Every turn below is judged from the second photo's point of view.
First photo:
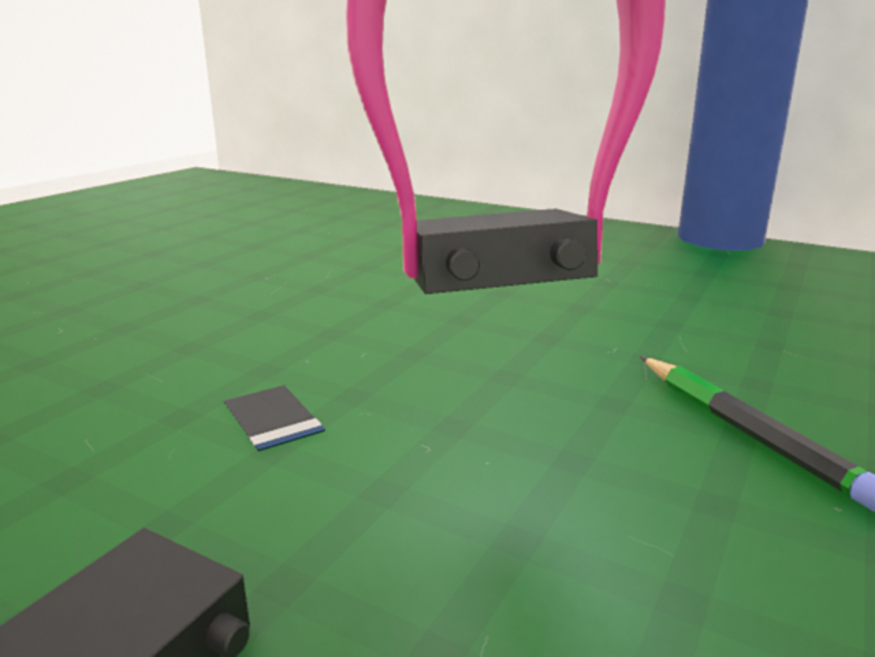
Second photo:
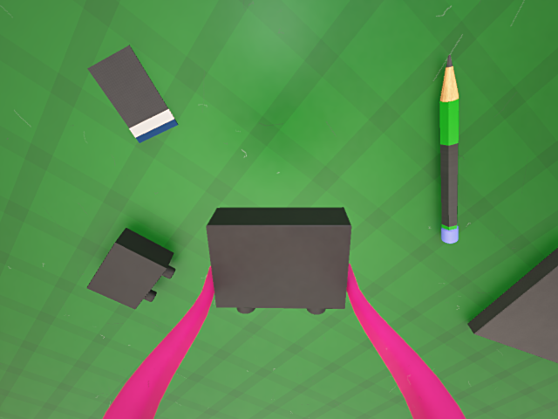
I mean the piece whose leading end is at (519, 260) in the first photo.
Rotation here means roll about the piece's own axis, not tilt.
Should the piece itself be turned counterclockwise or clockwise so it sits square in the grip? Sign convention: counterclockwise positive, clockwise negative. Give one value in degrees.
+3
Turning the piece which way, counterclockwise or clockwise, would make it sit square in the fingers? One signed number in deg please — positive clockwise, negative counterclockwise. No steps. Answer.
-3
